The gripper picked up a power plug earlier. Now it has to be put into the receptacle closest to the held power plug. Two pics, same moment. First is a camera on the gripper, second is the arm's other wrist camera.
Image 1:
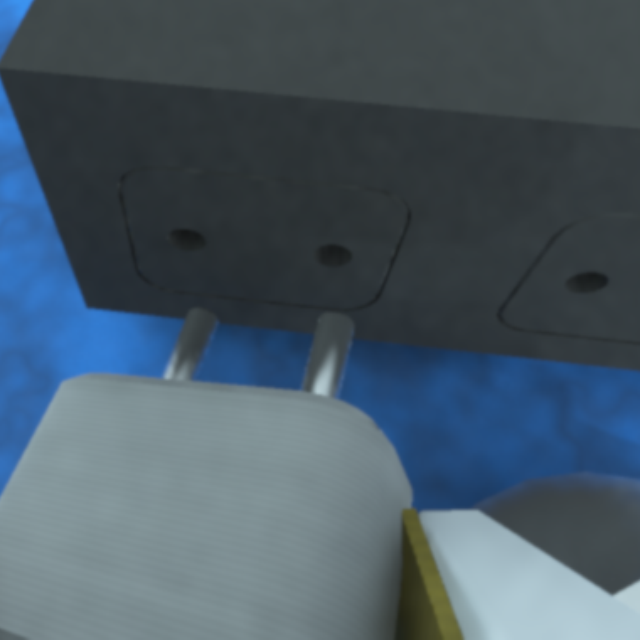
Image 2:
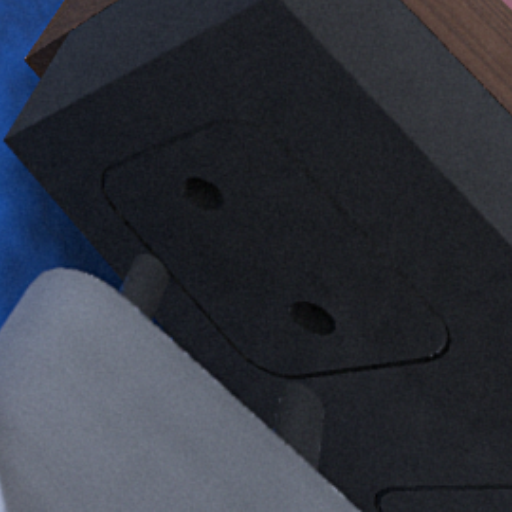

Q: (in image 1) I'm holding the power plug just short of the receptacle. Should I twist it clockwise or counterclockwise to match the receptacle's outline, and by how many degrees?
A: Clockwise, 23.7 degrees.

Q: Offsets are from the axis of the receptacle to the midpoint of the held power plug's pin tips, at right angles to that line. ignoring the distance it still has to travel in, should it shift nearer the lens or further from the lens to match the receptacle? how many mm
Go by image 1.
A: nearer the lens, 5.5 mm

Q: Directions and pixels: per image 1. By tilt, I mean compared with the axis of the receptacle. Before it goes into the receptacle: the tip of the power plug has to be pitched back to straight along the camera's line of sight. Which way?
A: Toward the lens

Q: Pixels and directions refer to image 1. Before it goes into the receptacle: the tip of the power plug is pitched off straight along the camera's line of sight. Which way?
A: Away from the lens

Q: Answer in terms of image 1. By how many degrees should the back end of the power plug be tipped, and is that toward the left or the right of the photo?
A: 10.5°, toward the right.

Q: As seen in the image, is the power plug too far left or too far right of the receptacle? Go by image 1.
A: Too far right
